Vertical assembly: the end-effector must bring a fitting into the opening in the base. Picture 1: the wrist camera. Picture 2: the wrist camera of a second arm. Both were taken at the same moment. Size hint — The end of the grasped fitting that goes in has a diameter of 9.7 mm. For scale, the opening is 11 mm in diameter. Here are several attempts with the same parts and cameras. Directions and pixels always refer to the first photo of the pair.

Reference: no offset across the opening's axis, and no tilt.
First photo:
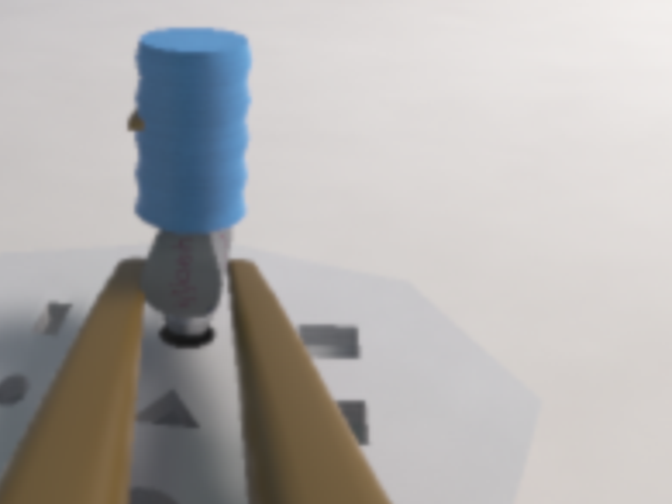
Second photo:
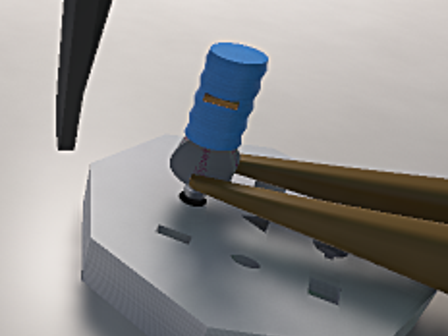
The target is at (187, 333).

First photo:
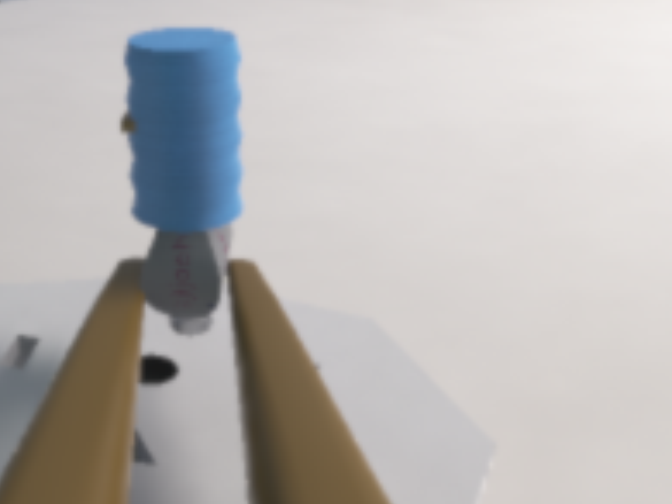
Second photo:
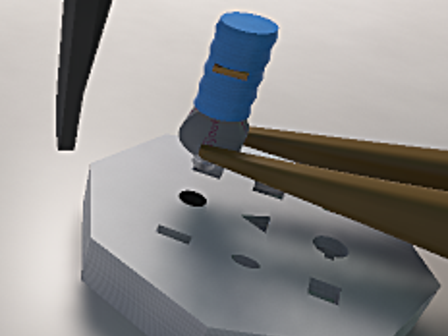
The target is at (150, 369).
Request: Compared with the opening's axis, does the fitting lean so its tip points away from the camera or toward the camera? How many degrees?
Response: 0°
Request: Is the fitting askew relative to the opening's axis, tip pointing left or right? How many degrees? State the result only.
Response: Right, 3°
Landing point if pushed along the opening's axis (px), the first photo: (190, 370)

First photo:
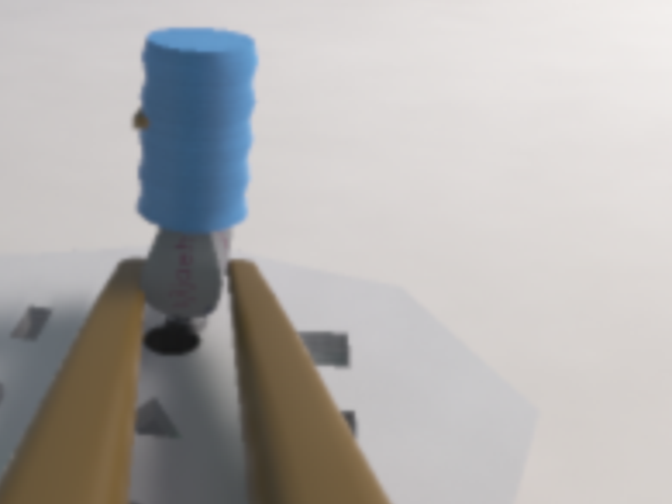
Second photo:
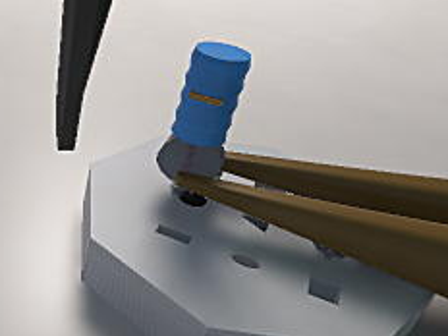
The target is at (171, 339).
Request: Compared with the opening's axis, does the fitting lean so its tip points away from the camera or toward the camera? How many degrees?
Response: 0°
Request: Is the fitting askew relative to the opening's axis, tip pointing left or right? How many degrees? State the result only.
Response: Left, 2°
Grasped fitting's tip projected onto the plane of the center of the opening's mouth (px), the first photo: (185, 326)

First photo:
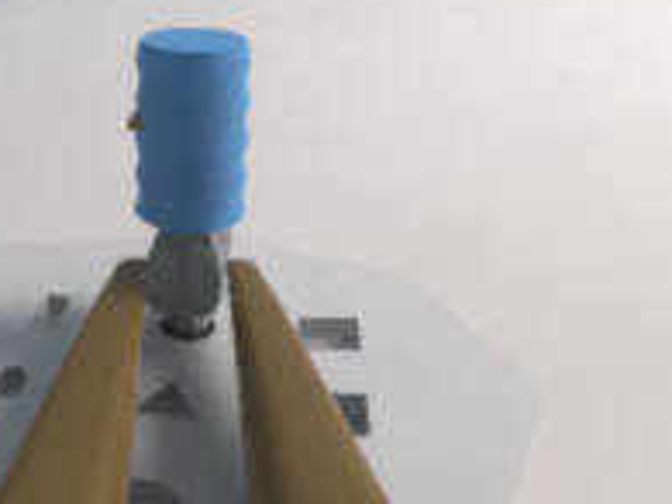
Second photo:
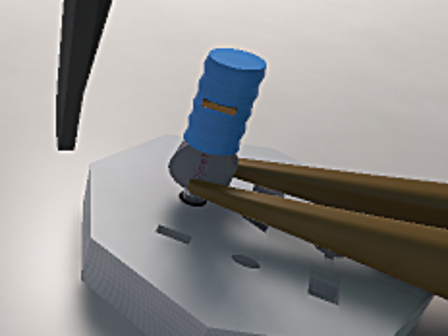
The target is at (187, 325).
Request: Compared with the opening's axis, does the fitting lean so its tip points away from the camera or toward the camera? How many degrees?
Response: 0°
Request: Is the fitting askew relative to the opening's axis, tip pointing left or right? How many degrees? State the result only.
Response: 0°
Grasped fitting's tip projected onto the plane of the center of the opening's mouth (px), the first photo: (187, 325)

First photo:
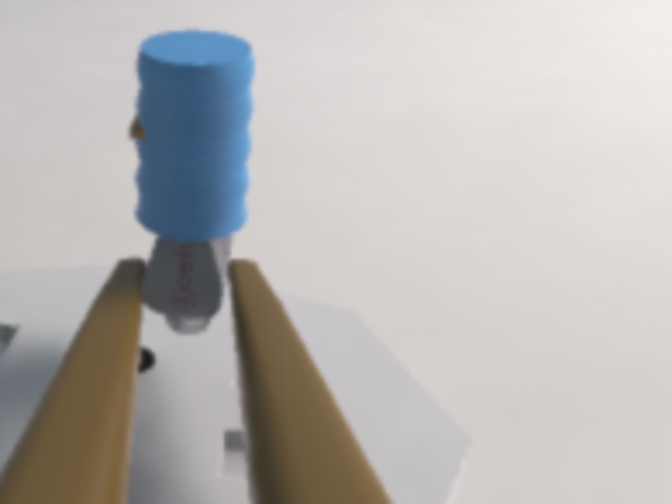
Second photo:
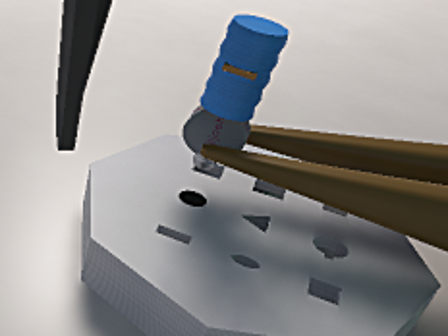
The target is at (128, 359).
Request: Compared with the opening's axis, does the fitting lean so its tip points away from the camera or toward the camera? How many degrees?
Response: Away, 4°
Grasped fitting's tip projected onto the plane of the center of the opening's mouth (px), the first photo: (187, 361)
